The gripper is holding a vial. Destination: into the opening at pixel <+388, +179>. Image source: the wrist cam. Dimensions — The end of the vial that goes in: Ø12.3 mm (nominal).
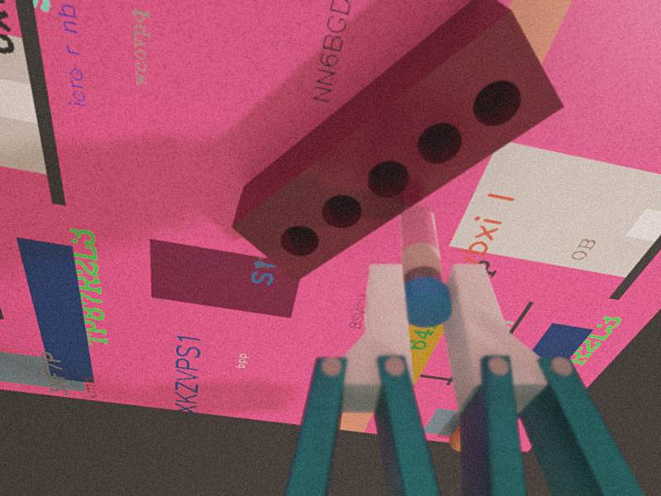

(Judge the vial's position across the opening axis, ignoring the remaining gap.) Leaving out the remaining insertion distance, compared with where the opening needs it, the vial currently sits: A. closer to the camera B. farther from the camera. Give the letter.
B
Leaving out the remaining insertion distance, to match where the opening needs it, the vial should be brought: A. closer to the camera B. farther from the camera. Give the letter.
A
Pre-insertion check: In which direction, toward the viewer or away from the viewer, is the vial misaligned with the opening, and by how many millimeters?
Away from the viewer, 13.5 mm
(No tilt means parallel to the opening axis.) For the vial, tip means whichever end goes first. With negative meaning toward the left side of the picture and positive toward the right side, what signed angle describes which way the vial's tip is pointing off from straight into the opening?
+5°
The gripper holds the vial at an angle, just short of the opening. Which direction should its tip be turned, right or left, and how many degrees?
Left, 5 degrees
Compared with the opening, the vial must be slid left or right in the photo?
Left
